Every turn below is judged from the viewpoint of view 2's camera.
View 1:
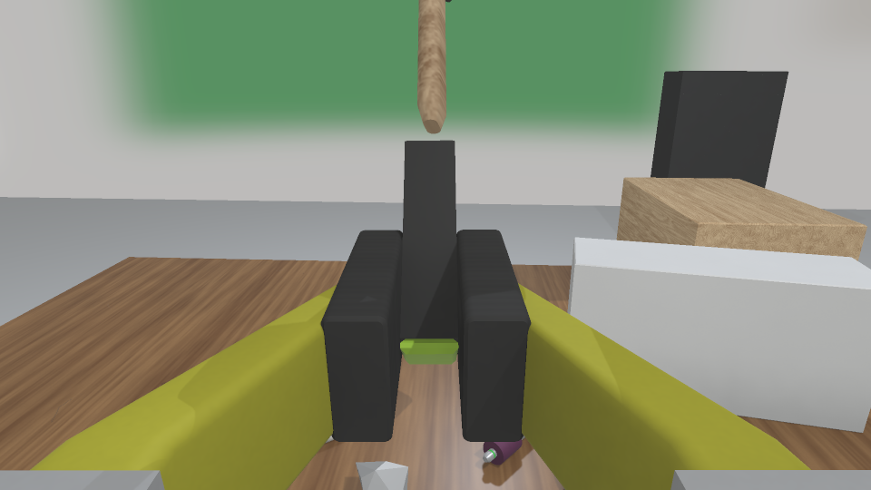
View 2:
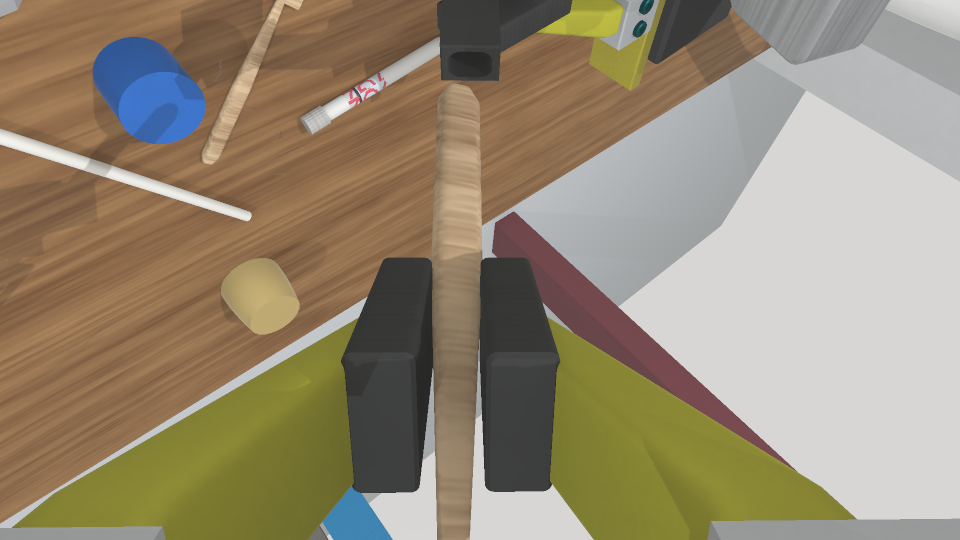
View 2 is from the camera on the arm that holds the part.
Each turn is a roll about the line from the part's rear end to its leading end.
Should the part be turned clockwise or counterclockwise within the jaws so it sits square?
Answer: Counterclockwise

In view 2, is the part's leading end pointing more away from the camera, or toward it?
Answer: Away
